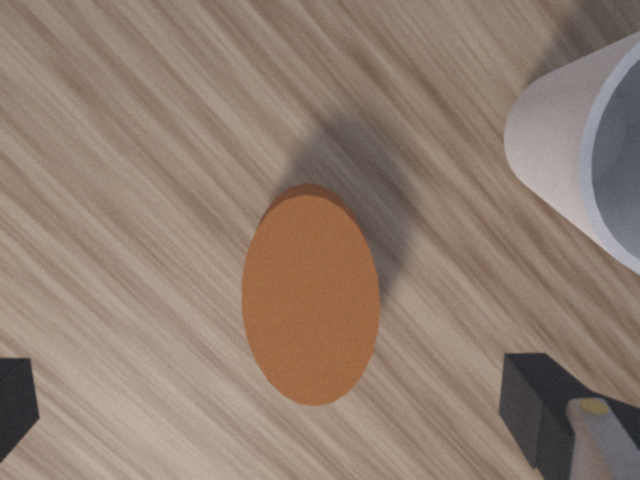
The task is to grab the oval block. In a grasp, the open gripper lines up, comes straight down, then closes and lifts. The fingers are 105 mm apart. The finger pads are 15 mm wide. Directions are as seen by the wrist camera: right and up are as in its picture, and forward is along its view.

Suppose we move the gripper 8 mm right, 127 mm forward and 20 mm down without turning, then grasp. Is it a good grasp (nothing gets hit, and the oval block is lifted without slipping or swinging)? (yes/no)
yes

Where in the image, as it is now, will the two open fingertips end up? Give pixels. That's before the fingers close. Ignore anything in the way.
(202, 353) and (424, 351)

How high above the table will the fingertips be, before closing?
15 mm

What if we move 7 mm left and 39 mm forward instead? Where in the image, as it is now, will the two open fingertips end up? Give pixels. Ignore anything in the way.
(85, 351) and (434, 347)
